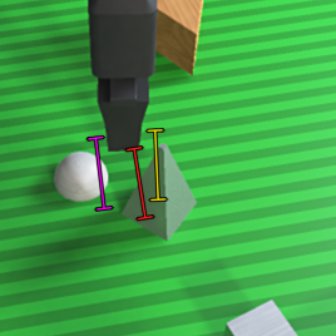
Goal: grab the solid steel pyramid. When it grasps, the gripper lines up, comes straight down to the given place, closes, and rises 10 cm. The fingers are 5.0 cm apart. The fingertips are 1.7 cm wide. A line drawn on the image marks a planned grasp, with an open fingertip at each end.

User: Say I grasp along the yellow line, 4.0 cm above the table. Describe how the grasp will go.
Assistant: It's held firmly, and lifts cleanly.
